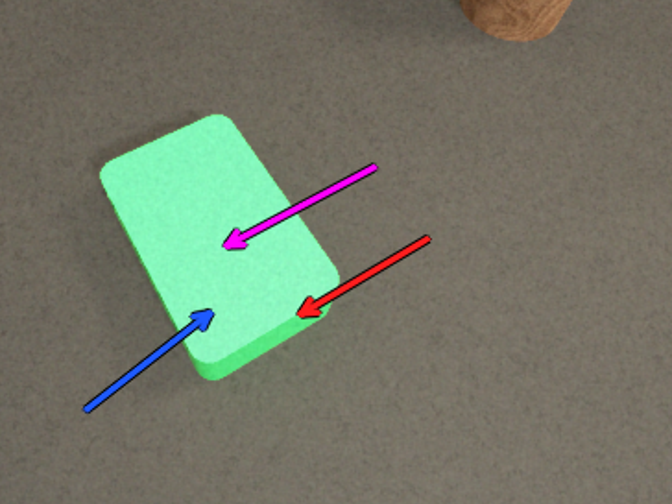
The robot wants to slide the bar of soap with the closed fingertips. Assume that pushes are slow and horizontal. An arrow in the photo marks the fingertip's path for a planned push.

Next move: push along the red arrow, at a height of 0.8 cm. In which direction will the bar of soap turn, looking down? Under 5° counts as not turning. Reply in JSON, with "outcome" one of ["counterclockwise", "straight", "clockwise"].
{"outcome": "clockwise"}
